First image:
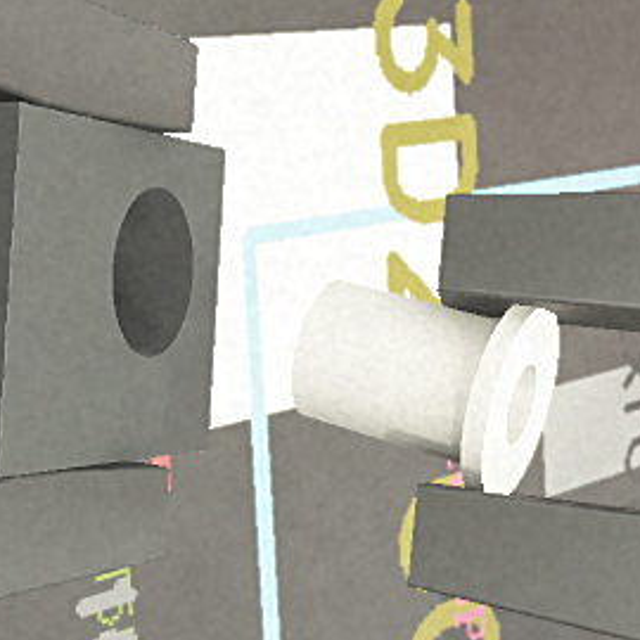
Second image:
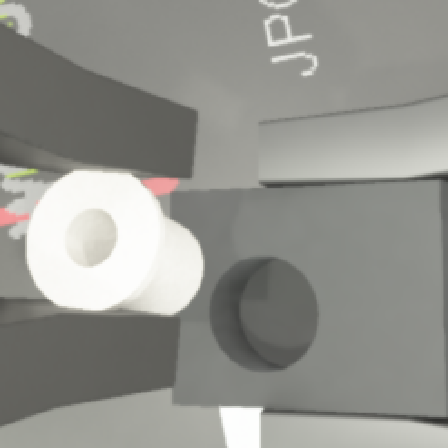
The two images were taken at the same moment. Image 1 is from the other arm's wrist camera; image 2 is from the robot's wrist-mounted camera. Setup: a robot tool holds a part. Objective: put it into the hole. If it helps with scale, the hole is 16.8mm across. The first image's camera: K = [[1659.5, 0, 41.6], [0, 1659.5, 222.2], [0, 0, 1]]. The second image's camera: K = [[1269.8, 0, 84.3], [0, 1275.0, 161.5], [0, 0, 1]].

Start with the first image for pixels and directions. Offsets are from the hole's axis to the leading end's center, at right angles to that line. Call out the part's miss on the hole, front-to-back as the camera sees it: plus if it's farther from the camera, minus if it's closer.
+10 mm
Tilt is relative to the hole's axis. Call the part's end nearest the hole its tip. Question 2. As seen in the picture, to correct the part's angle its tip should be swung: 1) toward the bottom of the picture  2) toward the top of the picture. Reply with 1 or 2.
1
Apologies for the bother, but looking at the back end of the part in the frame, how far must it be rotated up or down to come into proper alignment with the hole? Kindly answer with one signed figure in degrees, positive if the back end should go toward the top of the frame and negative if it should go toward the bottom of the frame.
+10.6°
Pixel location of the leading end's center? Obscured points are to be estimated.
[323, 347]
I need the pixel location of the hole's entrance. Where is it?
[154, 272]
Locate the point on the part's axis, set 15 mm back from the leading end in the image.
[468, 388]
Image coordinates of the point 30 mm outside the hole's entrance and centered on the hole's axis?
[453, 289]
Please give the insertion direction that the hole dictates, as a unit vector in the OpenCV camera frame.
[-0.85, -0.04, 0.53]
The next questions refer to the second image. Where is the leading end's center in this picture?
[156, 269]
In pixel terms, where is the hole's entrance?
[262, 313]
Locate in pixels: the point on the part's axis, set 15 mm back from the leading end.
[109, 246]
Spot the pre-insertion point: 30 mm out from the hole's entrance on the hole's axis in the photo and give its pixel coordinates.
[177, 318]
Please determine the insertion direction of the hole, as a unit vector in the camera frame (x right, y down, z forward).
[0.48, 0.09, 0.87]
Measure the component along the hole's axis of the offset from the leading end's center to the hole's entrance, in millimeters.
14
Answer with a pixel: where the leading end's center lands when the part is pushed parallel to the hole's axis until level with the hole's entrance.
[196, 270]
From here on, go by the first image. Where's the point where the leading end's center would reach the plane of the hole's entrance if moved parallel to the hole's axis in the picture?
[198, 337]
